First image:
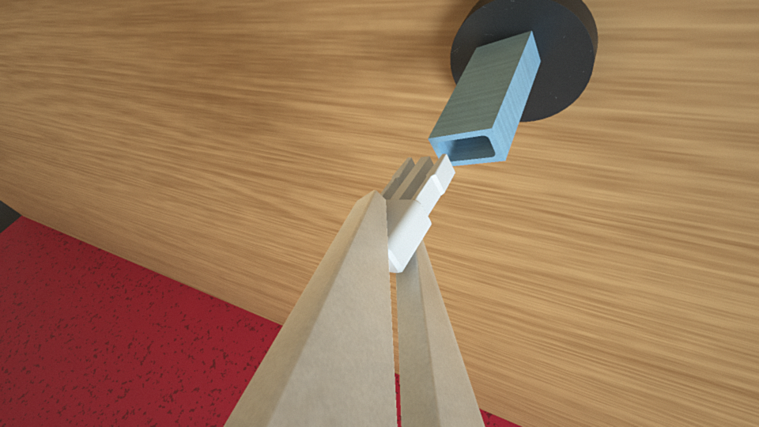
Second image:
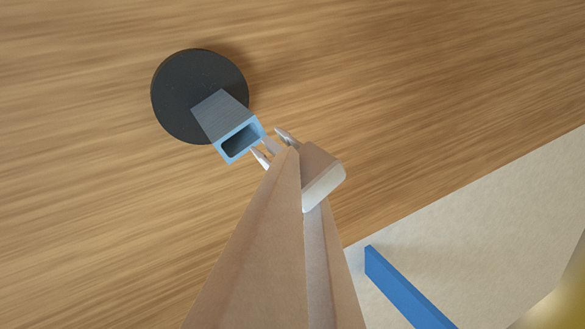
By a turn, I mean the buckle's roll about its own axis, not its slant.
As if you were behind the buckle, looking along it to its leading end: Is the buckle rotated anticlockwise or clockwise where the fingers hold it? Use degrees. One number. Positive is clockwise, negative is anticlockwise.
6.8
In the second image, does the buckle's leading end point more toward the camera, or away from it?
Away
